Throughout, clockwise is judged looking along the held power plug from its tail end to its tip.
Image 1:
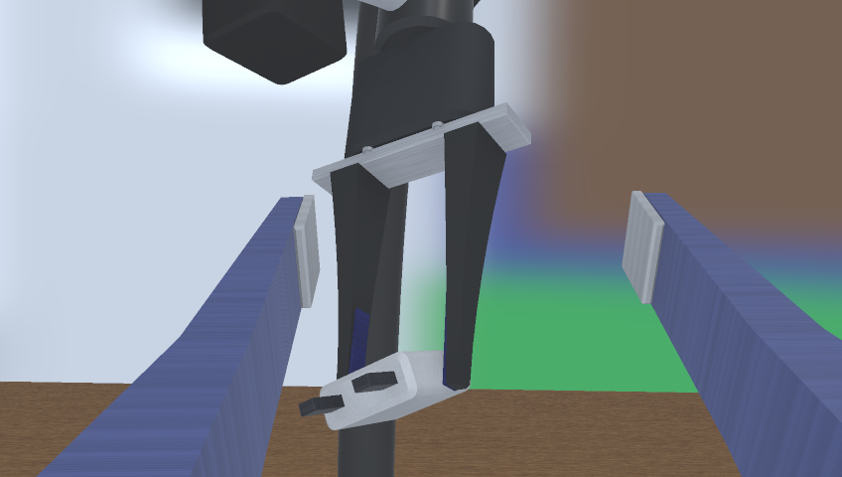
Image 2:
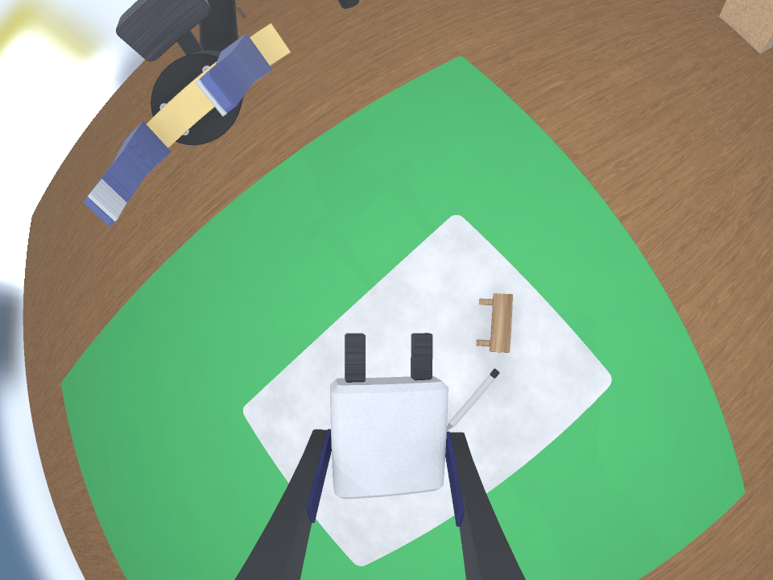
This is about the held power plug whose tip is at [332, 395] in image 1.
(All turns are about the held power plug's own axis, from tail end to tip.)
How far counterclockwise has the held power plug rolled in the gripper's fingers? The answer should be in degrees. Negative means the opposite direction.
-13
